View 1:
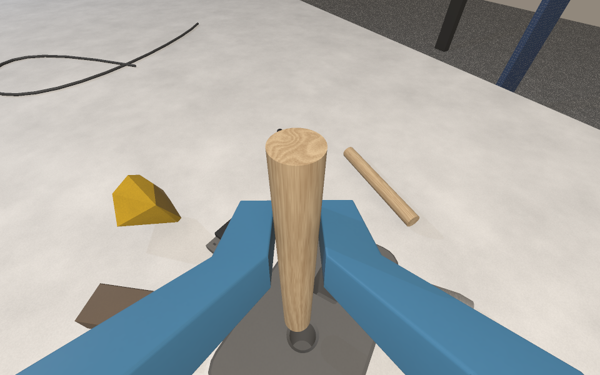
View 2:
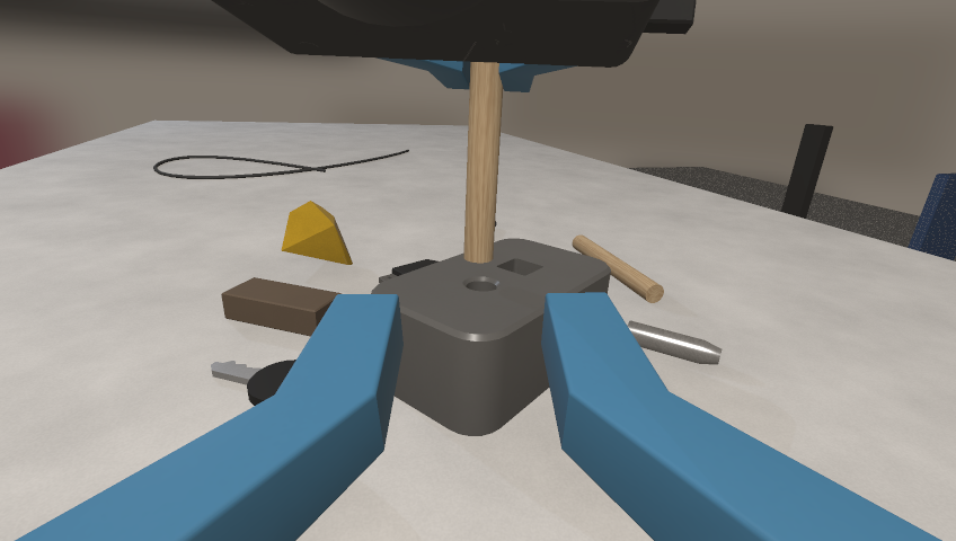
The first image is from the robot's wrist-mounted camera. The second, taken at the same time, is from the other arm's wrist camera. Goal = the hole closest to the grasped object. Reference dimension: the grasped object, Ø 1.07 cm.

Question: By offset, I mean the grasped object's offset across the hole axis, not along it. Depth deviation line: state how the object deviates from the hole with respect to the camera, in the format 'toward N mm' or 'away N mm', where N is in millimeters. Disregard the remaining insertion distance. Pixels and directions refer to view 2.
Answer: away 4 mm

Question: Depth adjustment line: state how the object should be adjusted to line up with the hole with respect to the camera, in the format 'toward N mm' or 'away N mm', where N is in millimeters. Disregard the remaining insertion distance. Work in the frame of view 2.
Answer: toward 4 mm

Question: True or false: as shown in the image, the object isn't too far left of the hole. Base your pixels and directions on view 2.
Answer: False
